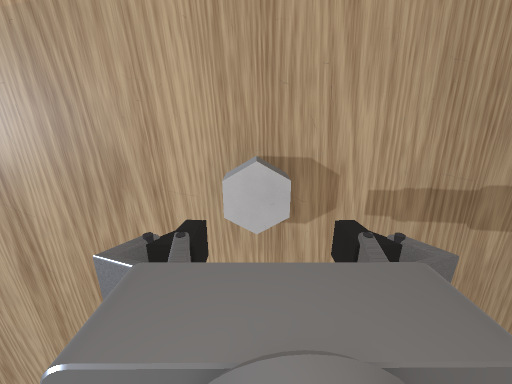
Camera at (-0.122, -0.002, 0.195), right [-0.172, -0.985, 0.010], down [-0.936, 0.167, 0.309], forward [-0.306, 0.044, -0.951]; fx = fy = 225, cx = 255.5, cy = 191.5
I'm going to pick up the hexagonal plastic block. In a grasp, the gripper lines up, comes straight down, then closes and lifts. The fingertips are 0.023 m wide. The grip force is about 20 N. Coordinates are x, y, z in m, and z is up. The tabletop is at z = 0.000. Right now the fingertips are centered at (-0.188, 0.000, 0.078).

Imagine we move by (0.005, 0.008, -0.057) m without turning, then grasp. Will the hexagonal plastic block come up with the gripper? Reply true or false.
true

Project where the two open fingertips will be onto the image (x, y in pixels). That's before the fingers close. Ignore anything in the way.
(210, 199) and (299, 199)

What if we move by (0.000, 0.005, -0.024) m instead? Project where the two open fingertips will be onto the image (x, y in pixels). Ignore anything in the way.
(207, 220) and (313, 221)
